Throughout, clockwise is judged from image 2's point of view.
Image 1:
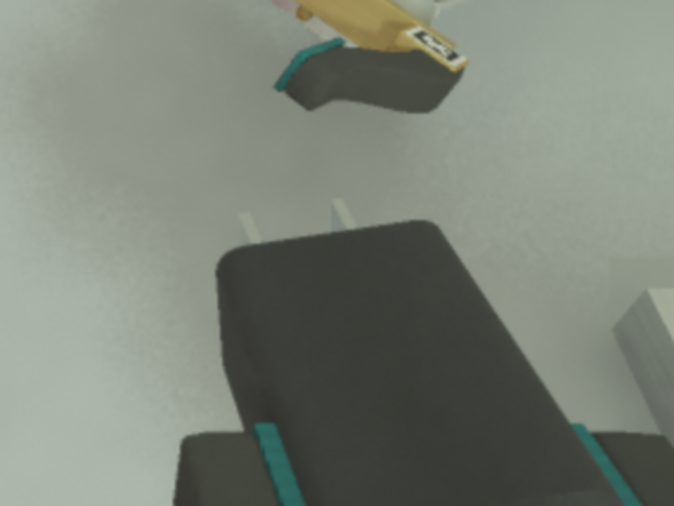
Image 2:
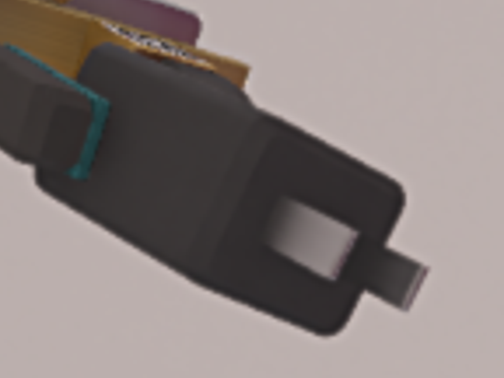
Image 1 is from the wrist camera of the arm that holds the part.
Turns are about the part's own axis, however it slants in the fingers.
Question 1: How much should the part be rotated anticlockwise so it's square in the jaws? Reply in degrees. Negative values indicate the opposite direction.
10
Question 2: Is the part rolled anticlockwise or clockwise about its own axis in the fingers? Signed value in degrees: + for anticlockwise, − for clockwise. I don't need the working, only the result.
-10
